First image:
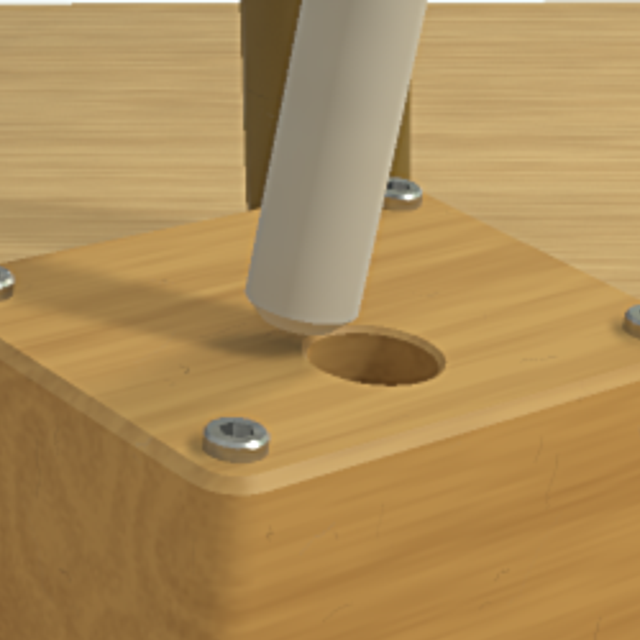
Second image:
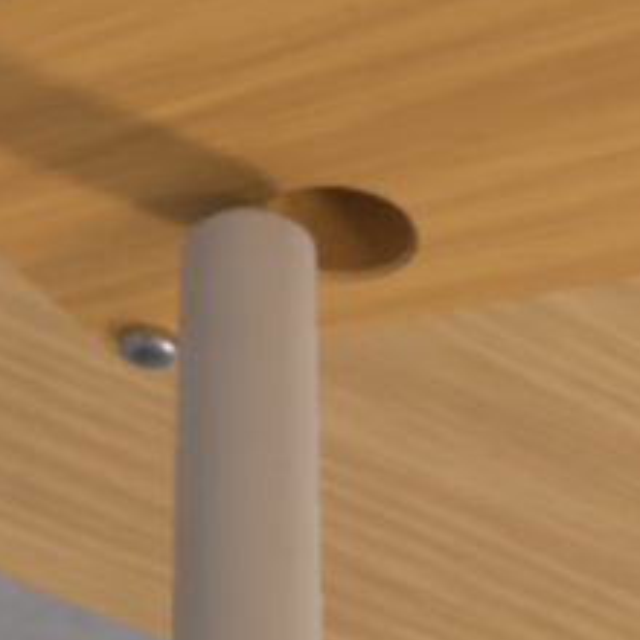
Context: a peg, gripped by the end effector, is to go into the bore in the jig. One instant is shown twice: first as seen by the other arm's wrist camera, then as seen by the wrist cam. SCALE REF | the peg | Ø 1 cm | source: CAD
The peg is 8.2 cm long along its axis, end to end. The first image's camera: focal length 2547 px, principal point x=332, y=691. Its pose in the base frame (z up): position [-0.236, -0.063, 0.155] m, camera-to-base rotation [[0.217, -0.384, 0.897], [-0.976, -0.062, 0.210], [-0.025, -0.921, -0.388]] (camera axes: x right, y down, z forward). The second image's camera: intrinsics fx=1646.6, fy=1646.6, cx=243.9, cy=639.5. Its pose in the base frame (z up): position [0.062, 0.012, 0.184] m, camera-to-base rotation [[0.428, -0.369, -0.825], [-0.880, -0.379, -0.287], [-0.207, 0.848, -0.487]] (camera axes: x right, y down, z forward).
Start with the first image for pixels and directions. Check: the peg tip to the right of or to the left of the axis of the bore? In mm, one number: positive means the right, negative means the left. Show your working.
Tip at x=297, y=320, bore at x=373, y=354
Gap along the axis ≈ 2.0 mm
Pushed straight in, it lands at x=295, y=342
Its miss has a component of 79.4 px to the left
Scale that way ≈ 11.55 px/mm
Offset = 79.4 / 11.55 = 6.9 mm
Answer: -6.9
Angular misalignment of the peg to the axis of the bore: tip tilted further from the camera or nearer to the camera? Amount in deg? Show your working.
If it were straight, the peg would be seen about 67° from end-on
It's seen about 71° from end-on
Its rear end leans 71 - 67 = 4° further from the camera, so its tip points nearer to the camera
Answer: 4 degrees nearer
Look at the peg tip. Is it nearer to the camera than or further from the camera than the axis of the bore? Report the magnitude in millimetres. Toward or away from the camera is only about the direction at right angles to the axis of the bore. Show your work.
The first image: tip at x=297, y=320, bore at x=373, y=354
The second image: tip at x=247, y=233, bore at x=335, y=236
Let g be the gap along the axis, d the offset away from the first image's camera, and s the offset to the right in the first image
s ≈ -6.9 mm
In the first image it looks 2.1 mm out along the axis: 0.92 g + 0.4 d + 0.01 s = 2.1
In the second image it looks 0.5 mm out along the axis: 0.83 g - 0.54 d + 0.13 s = 0.5
Solving: g = 2.1 mm, d = 0.6 mm
Answer: 0.6 mm further
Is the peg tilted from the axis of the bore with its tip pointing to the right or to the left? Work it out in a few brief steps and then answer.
Tip at x=297, y=320
20 mm back along its center line: x=345, y=94
If it were straight, that would be at x=322, y=95
The difference has a component of 22.6 px to the right
At about 12.13 px/mm, that's 22.6 / 12.13 = 1.9 mm
Its rear end leans asin(1.9 / 20) = 5° that way, so its tip points to the left
Answer: left
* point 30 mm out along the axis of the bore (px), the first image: x=416, y=12
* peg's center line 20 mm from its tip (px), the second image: x=246, y=473
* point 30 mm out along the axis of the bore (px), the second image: x=295, y=605
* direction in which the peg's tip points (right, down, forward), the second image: [0.00, -0.92, 0.38]
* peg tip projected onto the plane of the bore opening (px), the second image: x=250, y=210
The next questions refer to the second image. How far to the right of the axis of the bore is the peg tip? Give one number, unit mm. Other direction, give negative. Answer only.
-6.6
